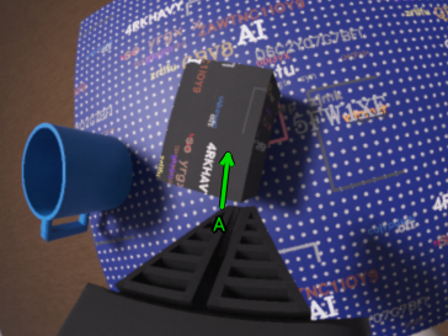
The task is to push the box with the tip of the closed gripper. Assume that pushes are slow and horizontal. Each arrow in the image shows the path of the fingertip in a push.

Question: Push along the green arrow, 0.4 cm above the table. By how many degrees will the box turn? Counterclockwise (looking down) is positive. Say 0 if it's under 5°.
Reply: 0
